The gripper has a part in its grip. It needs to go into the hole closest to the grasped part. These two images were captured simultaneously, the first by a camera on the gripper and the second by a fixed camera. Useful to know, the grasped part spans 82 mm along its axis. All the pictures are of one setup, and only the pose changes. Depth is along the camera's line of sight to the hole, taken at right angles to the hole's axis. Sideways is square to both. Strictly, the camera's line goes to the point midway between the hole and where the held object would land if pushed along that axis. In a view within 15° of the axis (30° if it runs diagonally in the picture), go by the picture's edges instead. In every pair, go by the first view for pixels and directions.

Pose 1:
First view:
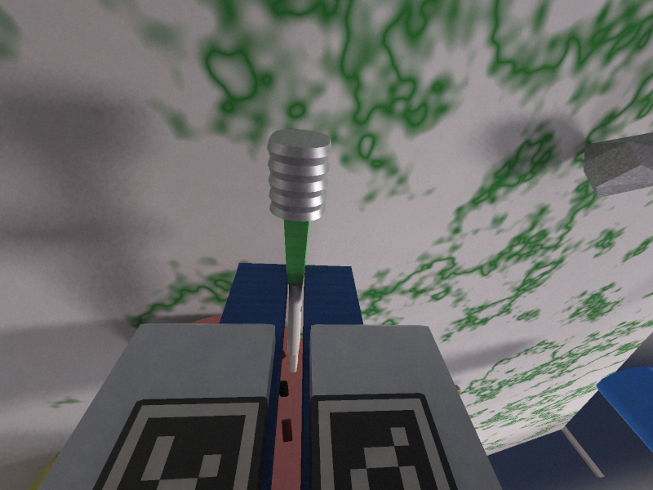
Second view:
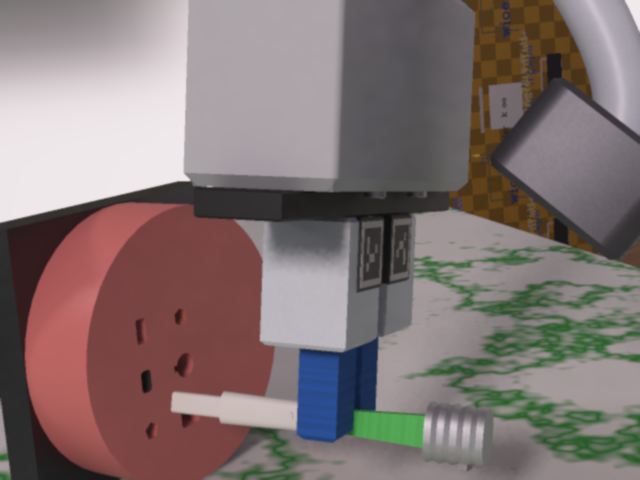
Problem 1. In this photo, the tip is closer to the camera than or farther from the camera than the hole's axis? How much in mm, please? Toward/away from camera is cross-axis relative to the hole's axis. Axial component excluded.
Farther, 3.8 mm
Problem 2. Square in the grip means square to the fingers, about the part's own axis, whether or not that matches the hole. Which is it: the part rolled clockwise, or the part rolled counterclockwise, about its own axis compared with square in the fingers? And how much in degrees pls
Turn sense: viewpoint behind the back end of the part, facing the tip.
Clockwise, 5 degrees
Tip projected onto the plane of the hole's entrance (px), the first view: (286, 378)

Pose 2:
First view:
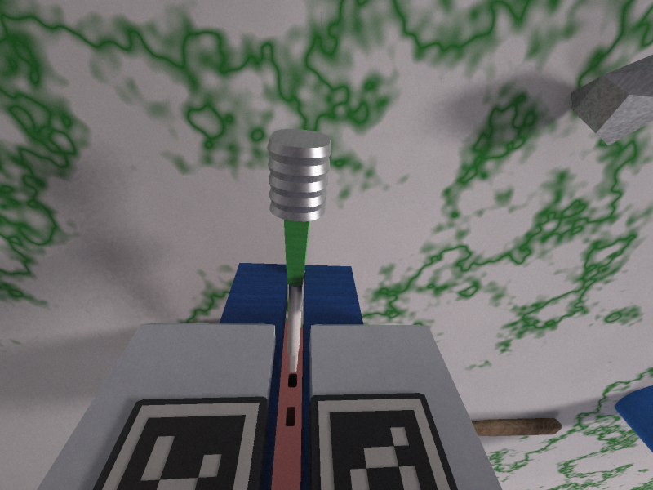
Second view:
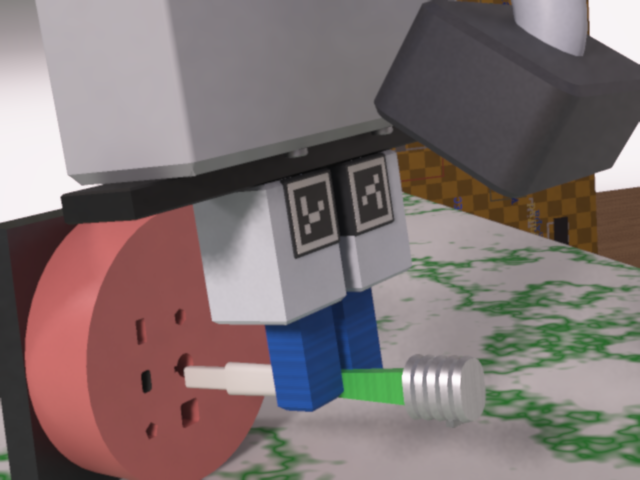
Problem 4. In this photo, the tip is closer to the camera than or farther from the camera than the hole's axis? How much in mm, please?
Closer, 3.1 mm
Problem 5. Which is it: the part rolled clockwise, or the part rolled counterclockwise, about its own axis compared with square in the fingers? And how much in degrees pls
Clockwise, 5 degrees
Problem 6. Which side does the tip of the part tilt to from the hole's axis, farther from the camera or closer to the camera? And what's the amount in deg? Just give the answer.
Farther, 5 degrees
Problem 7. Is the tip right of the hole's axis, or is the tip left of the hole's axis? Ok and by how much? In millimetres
Left, 0.1 mm
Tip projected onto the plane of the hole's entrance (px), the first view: (292, 387)
